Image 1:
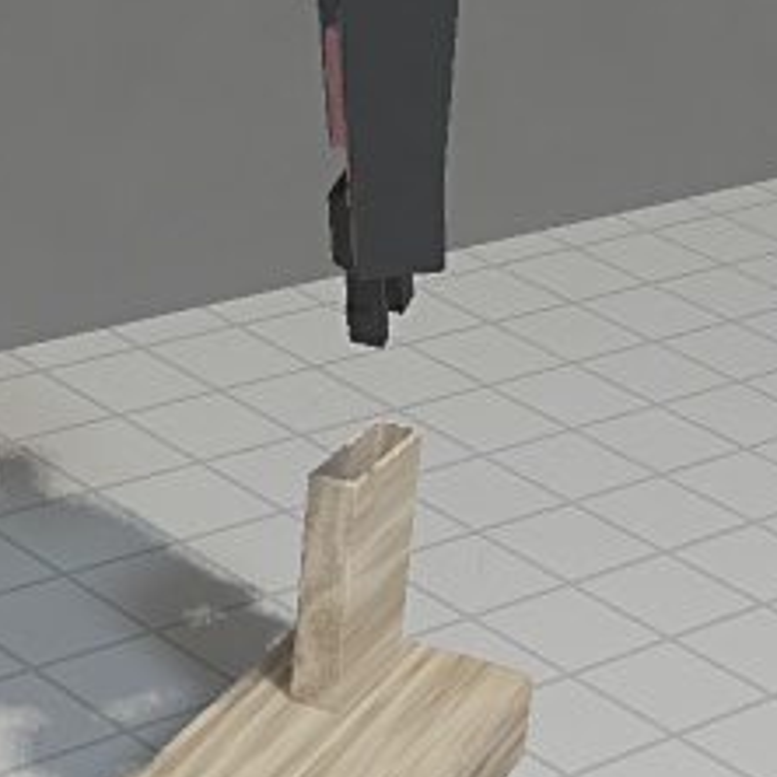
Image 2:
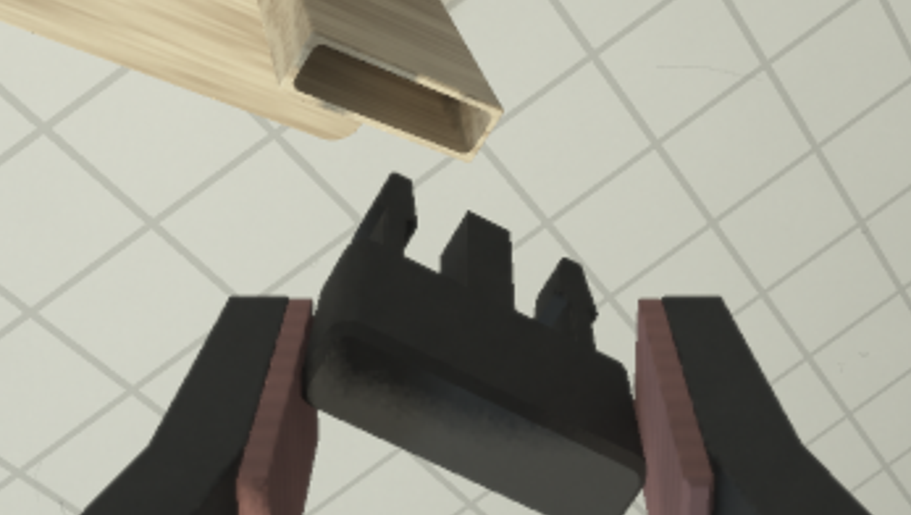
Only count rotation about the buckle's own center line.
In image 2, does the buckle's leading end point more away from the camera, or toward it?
Away

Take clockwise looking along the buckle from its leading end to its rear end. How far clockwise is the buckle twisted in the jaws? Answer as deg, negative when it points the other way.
-29

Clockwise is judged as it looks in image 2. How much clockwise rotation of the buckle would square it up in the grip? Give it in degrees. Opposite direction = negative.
-29
